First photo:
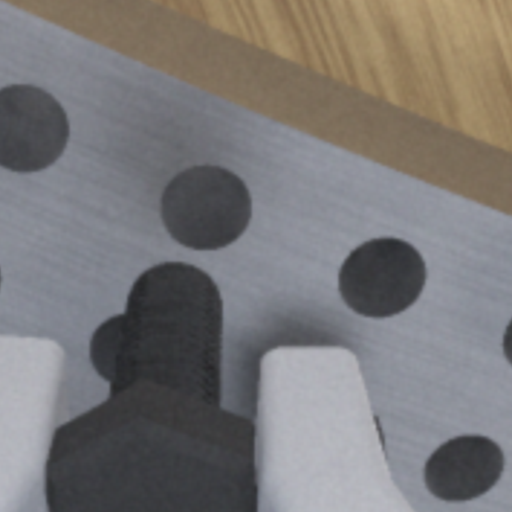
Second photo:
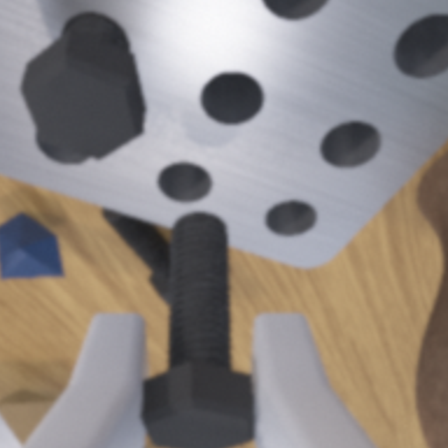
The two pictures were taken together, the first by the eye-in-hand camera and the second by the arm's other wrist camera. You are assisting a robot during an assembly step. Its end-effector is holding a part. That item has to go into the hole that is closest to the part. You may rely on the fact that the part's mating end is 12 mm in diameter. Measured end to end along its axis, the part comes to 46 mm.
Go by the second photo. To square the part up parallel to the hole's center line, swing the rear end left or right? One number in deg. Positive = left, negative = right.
2
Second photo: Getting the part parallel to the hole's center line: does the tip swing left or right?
right
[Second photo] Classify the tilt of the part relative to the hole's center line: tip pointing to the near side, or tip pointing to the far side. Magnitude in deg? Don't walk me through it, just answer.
1° to the far side
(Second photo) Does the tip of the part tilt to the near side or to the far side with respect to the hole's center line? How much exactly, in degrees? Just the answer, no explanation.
1° to the far side
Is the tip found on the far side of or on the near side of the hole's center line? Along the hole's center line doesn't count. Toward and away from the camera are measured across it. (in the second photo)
near side
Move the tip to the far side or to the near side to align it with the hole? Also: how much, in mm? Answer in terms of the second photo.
5.8 mm to the far side
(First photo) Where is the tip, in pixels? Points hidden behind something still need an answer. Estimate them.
[174, 301]
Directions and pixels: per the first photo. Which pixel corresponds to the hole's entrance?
[206, 208]
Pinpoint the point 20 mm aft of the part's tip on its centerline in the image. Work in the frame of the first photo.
[166, 380]
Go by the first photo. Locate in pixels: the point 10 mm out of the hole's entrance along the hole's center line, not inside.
[207, 234]
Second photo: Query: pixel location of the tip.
[199, 230]
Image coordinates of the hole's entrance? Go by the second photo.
[184, 183]
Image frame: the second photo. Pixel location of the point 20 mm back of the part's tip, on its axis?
[199, 308]
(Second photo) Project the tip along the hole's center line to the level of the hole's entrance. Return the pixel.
[202, 164]
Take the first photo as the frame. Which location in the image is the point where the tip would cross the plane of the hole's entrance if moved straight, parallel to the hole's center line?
[176, 245]
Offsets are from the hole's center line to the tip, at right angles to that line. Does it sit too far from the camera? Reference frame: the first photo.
Yes.
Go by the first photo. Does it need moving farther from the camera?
No.
